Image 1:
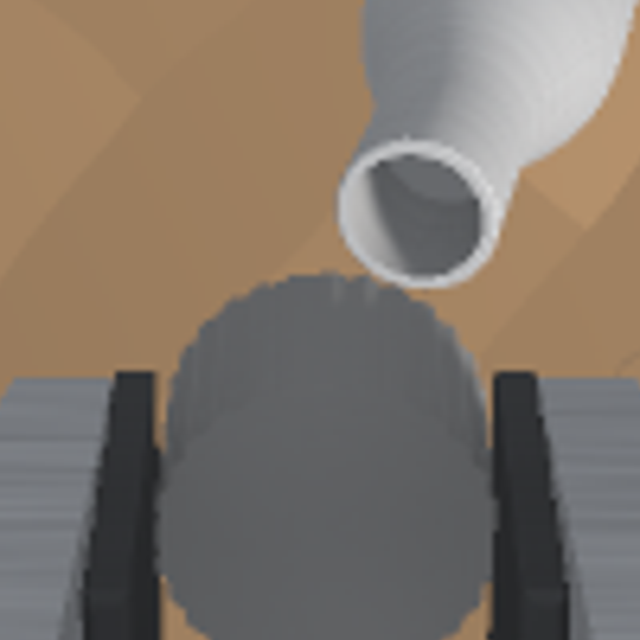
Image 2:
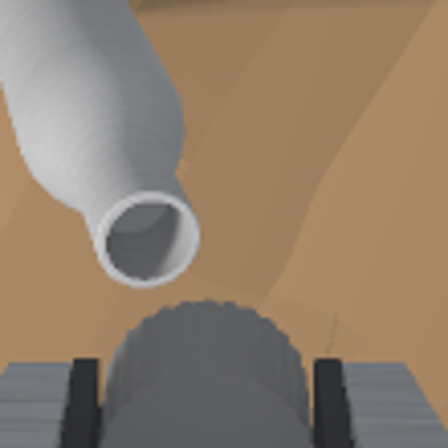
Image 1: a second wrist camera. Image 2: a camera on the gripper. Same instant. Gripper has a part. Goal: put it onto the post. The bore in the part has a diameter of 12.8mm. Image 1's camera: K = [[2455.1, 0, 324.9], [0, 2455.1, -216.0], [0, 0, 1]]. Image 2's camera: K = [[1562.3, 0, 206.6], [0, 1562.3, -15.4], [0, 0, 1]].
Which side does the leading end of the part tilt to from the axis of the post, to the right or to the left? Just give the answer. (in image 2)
Right
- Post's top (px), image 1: [415, 216]
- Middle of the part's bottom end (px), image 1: [326, 414]
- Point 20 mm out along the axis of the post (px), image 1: [353, 371]
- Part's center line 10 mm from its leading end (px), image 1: [326, 517]
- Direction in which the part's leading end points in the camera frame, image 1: [0.00, -0.30, 0.95]
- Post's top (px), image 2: [149, 240]
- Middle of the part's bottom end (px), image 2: [206, 389]
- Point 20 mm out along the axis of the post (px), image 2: [189, 336]
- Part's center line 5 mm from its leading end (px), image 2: [206, 421]
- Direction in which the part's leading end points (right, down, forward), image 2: [0.00, -0.30, 0.95]
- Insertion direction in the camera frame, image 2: [-0.22, -0.29, 0.93]
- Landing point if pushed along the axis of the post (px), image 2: [149, 252]
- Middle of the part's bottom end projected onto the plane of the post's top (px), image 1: [415, 197]
